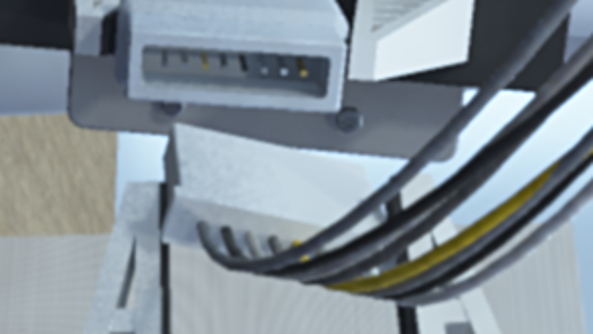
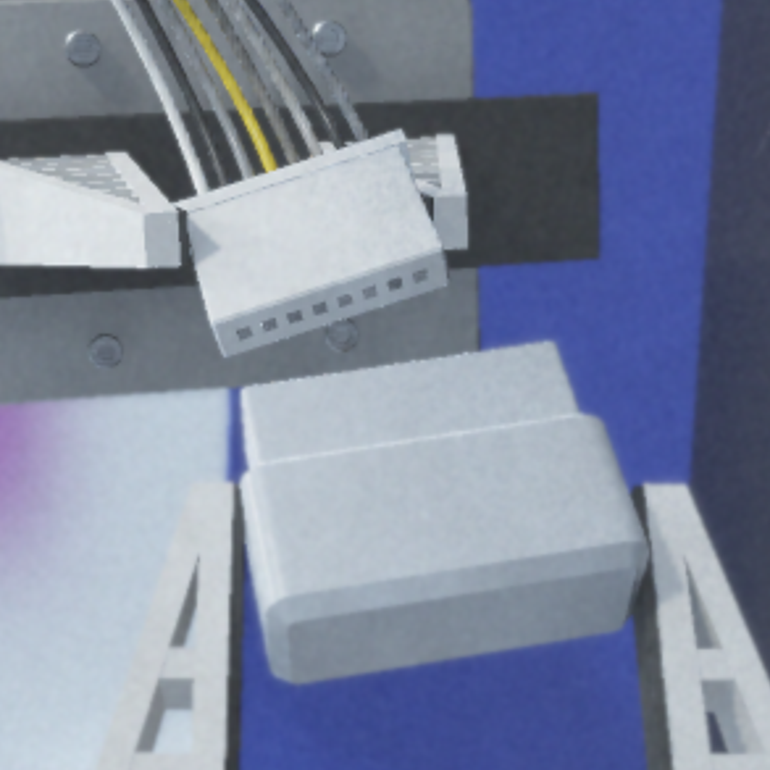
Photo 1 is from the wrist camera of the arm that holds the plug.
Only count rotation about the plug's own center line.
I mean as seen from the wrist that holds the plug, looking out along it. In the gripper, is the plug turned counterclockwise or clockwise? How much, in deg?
16.5° clockwise
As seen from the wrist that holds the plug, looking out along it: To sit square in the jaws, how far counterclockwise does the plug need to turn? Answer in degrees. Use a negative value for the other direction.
16.5
